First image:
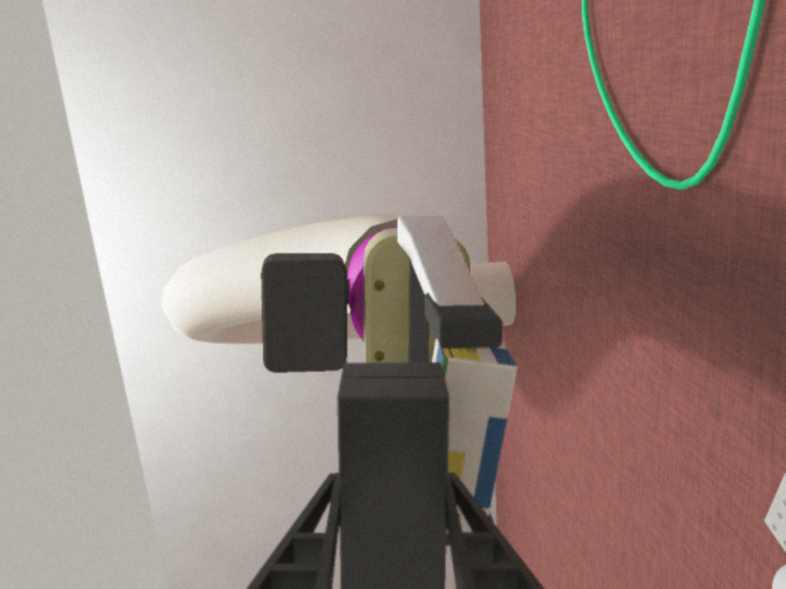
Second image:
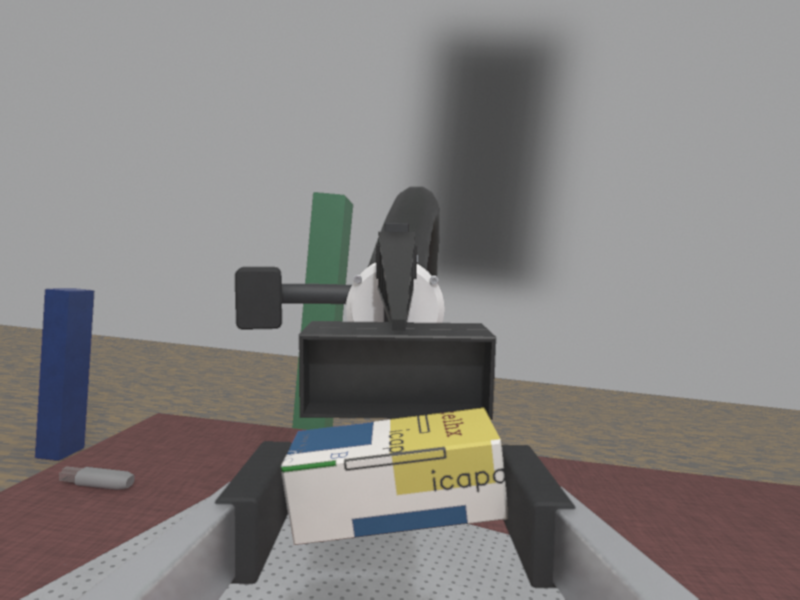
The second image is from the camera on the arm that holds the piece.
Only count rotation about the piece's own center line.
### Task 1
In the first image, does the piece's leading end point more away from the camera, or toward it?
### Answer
Toward

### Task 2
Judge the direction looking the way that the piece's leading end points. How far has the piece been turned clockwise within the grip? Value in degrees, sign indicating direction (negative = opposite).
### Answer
-8

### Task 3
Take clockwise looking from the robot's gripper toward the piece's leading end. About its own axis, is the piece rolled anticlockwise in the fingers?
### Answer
Yes
